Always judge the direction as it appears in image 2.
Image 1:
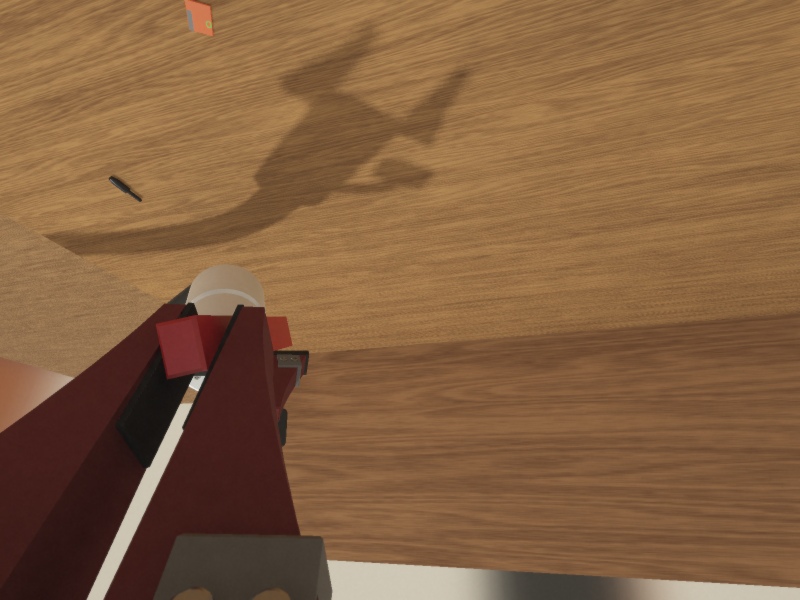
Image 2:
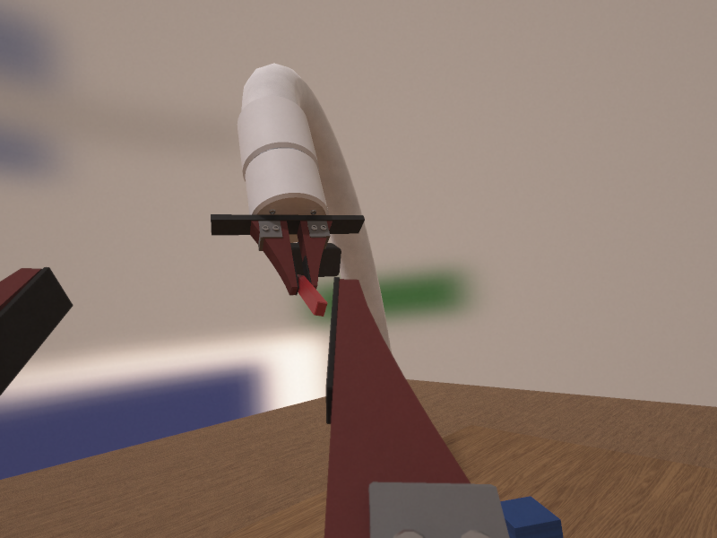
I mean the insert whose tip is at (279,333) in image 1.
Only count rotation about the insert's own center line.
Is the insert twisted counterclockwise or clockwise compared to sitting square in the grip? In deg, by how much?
Clockwise, 15°
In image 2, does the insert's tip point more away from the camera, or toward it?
Toward
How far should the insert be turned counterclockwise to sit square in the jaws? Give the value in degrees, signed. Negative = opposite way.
15
